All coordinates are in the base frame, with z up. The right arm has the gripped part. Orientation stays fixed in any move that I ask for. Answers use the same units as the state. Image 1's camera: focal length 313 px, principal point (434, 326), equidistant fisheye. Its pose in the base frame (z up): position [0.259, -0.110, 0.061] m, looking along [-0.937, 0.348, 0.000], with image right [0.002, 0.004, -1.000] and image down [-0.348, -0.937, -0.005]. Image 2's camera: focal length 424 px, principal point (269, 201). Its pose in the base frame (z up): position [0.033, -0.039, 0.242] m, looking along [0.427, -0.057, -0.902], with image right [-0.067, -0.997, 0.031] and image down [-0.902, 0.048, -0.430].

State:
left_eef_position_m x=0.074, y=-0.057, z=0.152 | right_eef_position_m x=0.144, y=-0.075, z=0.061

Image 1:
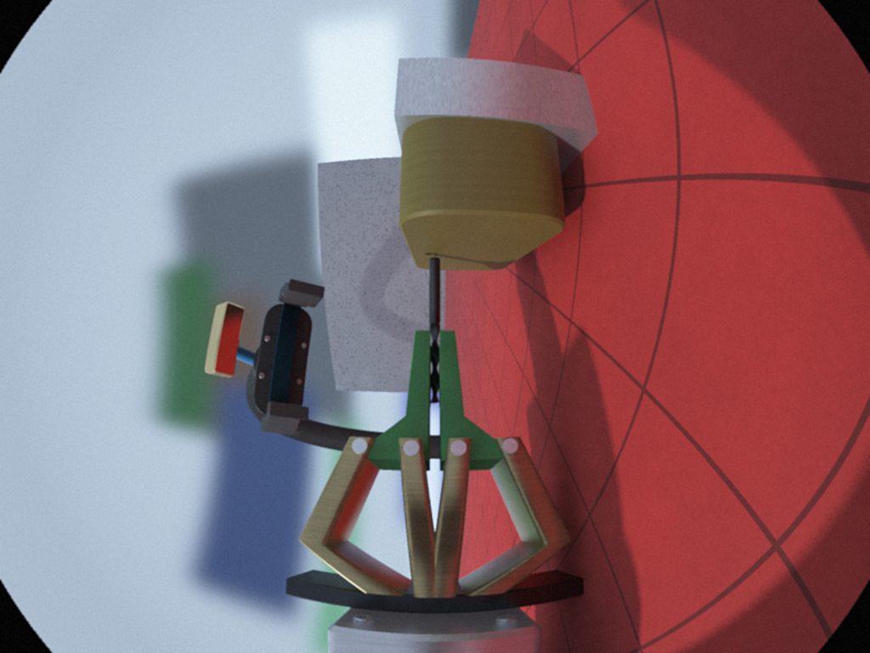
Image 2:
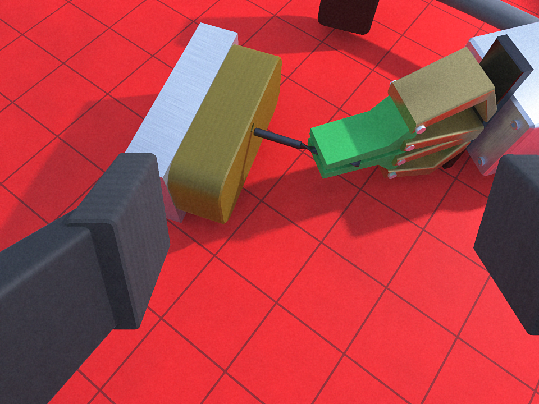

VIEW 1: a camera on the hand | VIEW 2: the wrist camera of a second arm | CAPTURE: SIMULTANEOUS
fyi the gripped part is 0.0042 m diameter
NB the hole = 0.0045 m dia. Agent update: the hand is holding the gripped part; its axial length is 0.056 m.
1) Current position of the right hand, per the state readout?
x=0.144, y=-0.075, z=0.061
